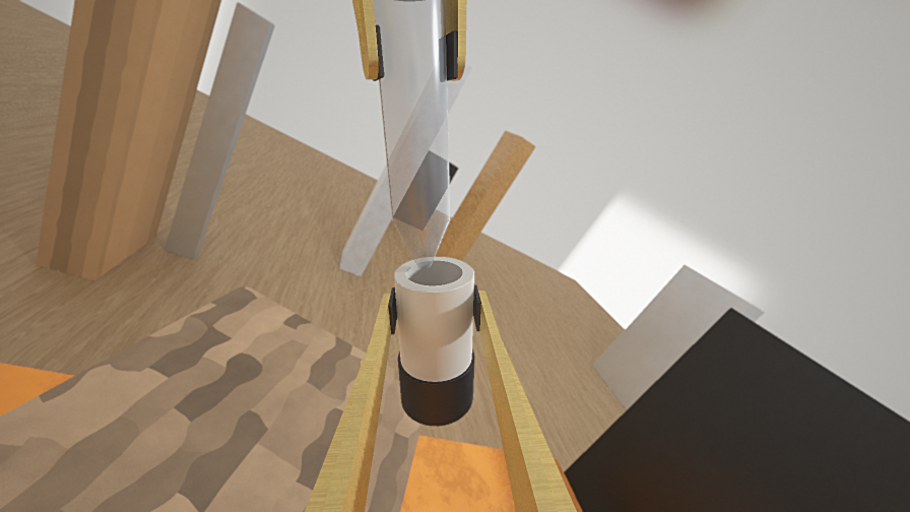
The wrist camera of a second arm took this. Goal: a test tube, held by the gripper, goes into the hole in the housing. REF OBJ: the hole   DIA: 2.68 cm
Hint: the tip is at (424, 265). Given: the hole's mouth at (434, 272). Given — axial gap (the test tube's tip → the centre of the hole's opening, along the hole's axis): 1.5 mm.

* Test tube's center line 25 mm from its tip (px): (421, 215)
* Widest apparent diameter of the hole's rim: 57 px
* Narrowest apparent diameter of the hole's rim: 25 px
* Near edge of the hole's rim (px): (435, 285)
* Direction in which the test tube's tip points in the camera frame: [0.02, 0.92, 0.40]
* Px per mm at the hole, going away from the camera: 0.9
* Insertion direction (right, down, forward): [0.00, 0.92, 0.40]
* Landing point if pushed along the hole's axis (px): (424, 268)
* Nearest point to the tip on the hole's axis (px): (434, 269)

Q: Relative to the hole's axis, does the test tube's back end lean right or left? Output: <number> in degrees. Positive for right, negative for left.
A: -1

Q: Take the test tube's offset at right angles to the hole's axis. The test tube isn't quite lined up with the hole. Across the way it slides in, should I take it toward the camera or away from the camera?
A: toward

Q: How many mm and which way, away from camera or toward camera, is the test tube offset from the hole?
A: 4.3 mm away from the camera.
